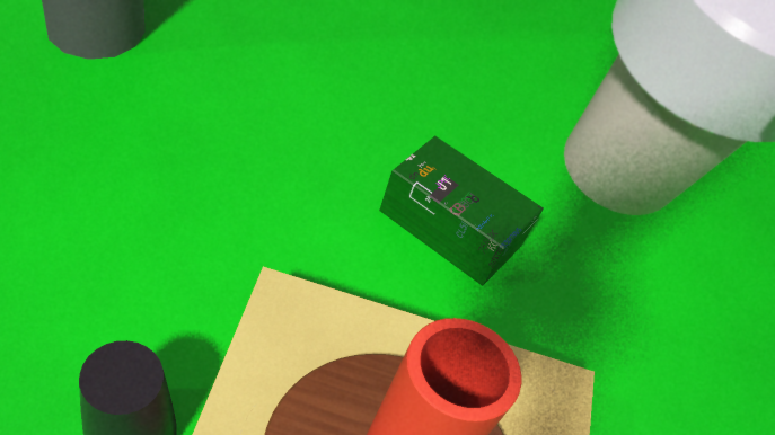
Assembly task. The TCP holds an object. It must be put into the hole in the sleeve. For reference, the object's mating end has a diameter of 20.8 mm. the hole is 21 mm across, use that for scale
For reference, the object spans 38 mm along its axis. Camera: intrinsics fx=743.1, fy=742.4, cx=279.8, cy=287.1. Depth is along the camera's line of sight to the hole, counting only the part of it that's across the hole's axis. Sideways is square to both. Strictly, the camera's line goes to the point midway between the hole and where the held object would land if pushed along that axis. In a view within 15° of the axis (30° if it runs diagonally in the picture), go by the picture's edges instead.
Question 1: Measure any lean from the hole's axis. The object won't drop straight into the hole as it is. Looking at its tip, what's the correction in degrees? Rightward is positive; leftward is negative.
+5°
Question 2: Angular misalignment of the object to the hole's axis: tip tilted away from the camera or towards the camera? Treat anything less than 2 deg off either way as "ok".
away
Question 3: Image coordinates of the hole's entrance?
(464, 366)
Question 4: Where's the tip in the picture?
(620, 165)
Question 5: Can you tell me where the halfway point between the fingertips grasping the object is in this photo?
(710, 63)
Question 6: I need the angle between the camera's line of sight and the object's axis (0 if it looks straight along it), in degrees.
47 deg
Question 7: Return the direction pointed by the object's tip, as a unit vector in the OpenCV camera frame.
[-0.12, 0.45, 0.89]
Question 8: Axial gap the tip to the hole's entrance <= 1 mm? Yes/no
no
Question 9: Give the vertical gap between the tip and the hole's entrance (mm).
67.3 mm
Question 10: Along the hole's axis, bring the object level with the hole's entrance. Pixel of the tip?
(483, 368)
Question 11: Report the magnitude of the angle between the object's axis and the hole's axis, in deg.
8 deg
